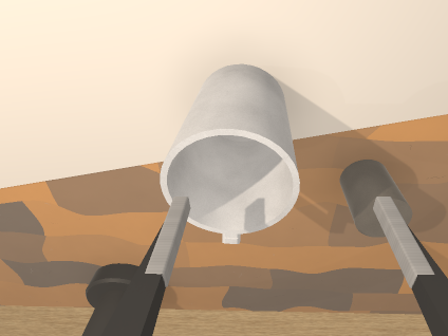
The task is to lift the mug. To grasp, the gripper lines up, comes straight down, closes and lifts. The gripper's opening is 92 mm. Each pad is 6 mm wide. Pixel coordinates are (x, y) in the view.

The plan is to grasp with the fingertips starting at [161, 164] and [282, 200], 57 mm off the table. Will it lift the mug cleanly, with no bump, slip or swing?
Yes.
